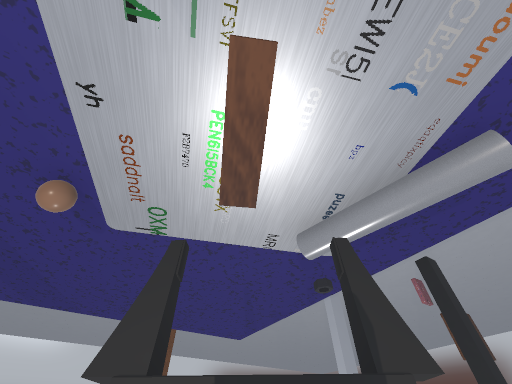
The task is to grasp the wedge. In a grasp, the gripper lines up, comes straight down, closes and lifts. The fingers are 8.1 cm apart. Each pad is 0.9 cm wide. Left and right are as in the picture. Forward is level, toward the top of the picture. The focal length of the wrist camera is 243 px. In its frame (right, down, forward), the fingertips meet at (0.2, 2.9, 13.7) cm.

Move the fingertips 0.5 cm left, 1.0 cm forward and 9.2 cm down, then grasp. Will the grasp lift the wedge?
Yes

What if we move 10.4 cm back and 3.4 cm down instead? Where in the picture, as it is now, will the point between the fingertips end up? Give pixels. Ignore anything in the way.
(257, 273)

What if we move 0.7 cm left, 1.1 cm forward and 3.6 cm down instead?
(247, 185)

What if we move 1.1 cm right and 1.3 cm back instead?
(276, 254)

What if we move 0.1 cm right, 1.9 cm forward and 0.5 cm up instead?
(262, 229)

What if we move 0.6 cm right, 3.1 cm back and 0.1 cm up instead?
(267, 271)

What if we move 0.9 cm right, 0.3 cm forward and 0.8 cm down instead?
(274, 227)

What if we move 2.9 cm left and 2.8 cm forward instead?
(199, 209)

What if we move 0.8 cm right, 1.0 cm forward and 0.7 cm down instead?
(274, 221)
